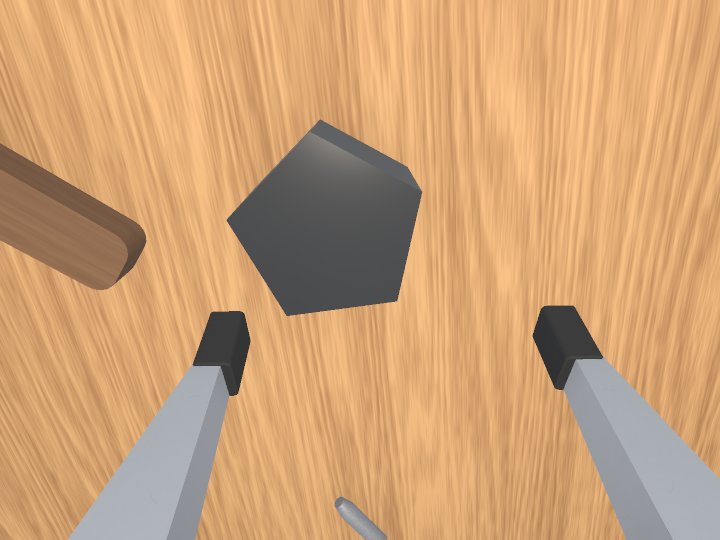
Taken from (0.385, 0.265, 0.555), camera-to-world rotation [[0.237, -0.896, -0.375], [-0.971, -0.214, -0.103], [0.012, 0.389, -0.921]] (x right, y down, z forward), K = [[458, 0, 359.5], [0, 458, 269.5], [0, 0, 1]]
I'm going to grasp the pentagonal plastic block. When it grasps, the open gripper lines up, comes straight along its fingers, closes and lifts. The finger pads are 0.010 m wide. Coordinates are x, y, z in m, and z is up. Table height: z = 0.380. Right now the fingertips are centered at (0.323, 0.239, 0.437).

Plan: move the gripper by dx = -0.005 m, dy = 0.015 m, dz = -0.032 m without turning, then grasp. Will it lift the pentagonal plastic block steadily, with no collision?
Yes.

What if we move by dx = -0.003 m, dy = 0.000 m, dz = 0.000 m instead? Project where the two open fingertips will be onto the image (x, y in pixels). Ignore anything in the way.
(246, 336) and (531, 331)

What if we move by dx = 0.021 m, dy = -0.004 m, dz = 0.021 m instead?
(259, 300) and (616, 294)

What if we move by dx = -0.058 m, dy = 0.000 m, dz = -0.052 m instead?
(254, 378) and (444, 374)
